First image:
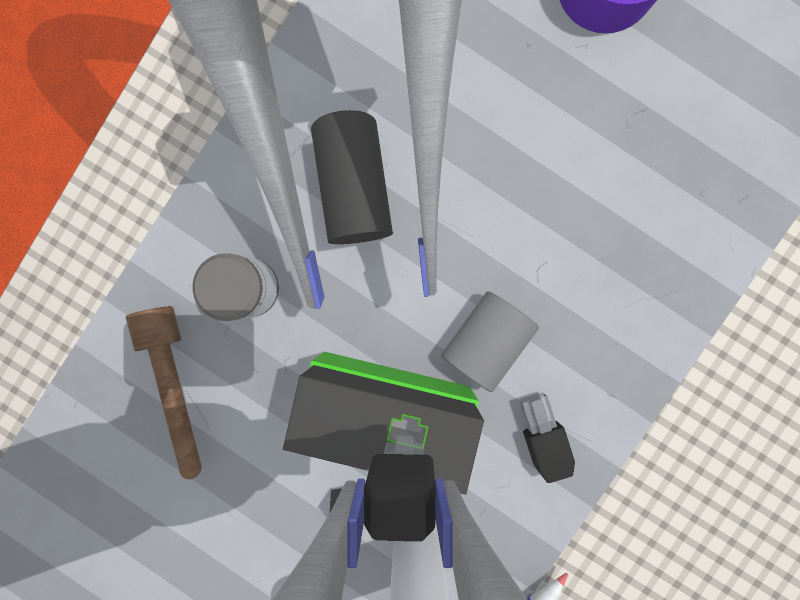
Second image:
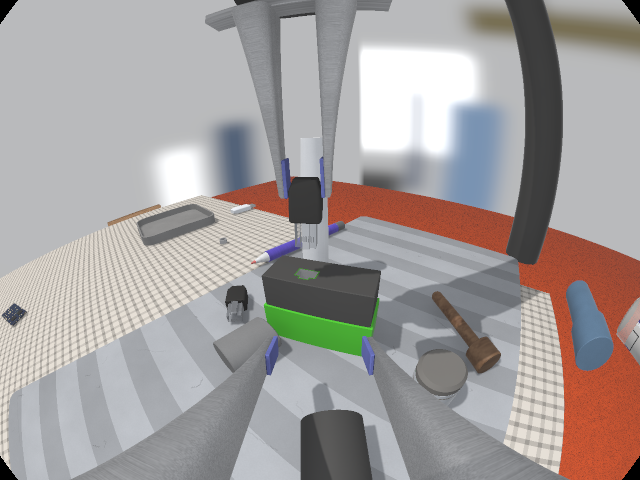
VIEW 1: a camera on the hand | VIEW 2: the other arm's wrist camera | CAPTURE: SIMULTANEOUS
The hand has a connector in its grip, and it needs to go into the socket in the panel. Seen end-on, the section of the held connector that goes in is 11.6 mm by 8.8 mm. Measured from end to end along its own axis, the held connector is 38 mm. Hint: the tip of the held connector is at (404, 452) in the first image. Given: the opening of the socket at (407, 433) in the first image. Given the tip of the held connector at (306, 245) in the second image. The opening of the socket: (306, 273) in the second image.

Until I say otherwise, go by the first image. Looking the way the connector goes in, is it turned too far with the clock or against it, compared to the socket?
Against it

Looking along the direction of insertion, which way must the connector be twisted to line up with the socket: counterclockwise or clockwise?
clockwise

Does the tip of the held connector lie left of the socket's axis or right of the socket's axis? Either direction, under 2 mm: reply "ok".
ok

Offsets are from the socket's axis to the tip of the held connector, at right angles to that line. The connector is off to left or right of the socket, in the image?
Left

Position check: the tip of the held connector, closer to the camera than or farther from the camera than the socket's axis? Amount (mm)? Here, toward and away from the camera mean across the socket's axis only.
0.4 mm closer

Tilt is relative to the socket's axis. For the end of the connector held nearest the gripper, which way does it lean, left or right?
left

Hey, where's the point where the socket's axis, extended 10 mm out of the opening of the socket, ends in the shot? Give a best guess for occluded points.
(407, 443)

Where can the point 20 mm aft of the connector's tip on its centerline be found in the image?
(401, 483)

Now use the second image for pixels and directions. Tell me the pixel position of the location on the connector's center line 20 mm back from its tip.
(306, 211)

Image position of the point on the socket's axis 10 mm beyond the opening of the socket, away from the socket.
(306, 259)

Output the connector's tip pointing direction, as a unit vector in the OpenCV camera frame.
[-0.01, 0.91, 0.41]

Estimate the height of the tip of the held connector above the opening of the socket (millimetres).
19.0

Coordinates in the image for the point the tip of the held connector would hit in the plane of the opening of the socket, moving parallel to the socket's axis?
(308, 273)

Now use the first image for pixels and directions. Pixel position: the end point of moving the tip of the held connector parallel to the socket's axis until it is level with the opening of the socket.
(405, 432)

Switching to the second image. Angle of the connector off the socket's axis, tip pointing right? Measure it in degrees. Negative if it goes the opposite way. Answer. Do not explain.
-2

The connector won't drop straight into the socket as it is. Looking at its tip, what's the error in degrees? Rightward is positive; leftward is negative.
-2°
